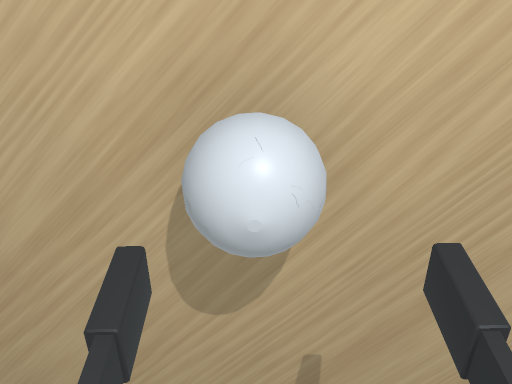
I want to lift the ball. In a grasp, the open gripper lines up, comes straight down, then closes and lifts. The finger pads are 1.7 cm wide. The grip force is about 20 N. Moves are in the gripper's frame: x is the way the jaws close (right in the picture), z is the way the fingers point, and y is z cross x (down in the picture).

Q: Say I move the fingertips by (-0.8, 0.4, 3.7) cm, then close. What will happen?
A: It slips out of the fingers as they lift.
